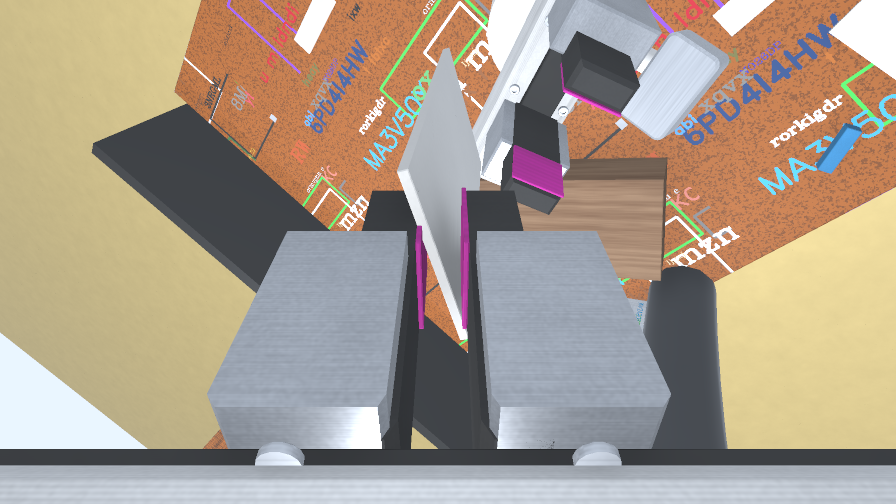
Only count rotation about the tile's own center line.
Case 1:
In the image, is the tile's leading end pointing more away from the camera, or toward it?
Away

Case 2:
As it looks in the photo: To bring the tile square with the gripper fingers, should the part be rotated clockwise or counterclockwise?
Clockwise

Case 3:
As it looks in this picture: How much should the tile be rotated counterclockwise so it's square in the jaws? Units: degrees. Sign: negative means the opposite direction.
-16

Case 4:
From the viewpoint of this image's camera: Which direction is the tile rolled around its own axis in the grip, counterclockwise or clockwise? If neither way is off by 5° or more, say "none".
Counterclockwise

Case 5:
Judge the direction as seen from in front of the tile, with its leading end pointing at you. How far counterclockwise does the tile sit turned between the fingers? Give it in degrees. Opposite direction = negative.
-16
